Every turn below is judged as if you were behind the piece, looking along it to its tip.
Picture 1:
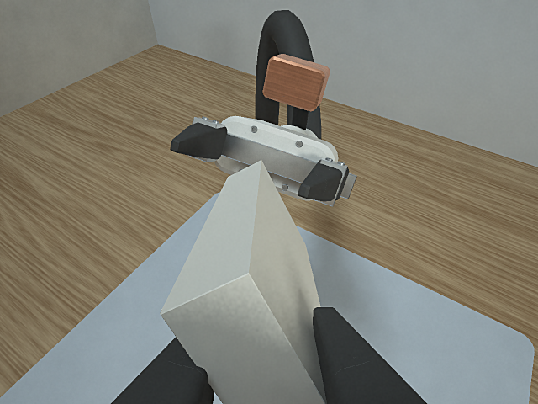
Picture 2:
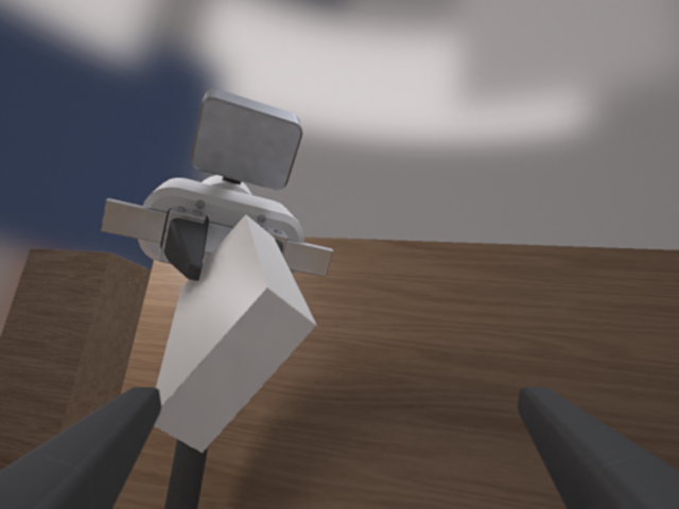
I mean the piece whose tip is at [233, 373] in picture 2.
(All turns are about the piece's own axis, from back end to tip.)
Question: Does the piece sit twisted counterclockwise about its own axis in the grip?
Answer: Yes

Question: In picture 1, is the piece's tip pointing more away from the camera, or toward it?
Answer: Away
